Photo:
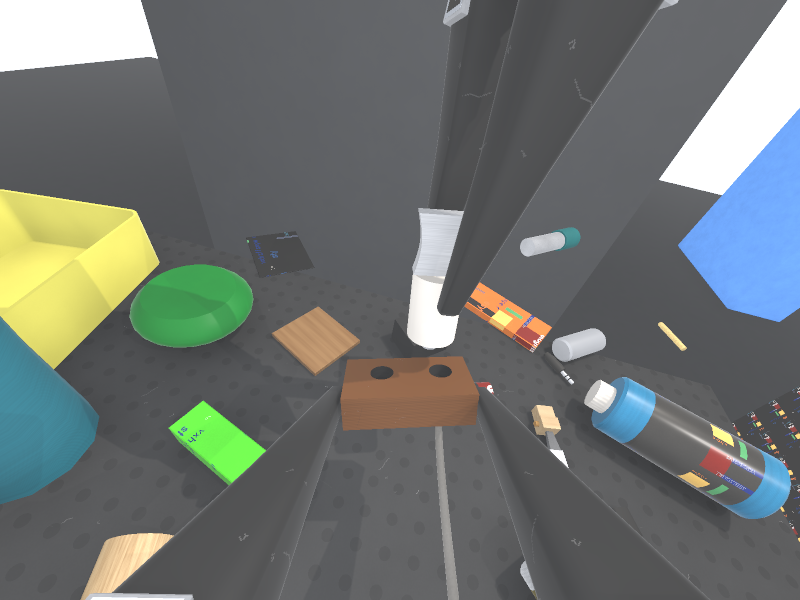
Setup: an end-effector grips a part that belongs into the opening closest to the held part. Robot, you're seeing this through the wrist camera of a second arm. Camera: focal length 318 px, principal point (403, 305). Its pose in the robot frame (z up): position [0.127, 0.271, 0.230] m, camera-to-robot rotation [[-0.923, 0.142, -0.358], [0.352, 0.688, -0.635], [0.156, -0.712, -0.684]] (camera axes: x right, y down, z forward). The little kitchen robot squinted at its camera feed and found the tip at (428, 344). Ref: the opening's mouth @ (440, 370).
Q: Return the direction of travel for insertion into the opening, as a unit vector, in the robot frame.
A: [0.00, 0.39, -0.92]
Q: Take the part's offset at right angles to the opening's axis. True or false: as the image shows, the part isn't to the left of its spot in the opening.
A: False
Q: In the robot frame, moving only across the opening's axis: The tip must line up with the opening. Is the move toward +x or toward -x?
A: -x
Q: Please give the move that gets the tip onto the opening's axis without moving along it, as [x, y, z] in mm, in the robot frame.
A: [-2.6, 6.7, 2.8]
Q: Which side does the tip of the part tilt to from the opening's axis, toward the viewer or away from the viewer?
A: away
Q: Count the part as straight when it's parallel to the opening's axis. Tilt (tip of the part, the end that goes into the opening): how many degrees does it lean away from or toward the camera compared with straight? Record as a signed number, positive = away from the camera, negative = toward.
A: 7°
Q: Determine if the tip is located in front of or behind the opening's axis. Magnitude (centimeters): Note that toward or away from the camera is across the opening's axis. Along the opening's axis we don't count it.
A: 0.50 cm behind
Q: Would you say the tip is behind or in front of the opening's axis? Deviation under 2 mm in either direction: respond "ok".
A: behind
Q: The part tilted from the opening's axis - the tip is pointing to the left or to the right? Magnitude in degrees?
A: 5° left
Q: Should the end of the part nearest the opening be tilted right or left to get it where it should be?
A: right
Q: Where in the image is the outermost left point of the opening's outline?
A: (428, 369)
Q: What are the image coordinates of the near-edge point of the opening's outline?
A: (440, 377)
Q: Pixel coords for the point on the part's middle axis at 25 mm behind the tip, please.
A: (436, 296)
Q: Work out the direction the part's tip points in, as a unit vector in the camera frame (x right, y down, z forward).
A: [-0.08, 0.86, 0.50]
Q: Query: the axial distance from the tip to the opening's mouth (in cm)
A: 1.04
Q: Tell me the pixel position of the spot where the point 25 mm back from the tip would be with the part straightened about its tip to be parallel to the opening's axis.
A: (431, 293)
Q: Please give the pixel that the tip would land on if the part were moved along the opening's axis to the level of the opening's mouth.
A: (428, 363)
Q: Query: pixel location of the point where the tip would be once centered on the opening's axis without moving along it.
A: (441, 351)
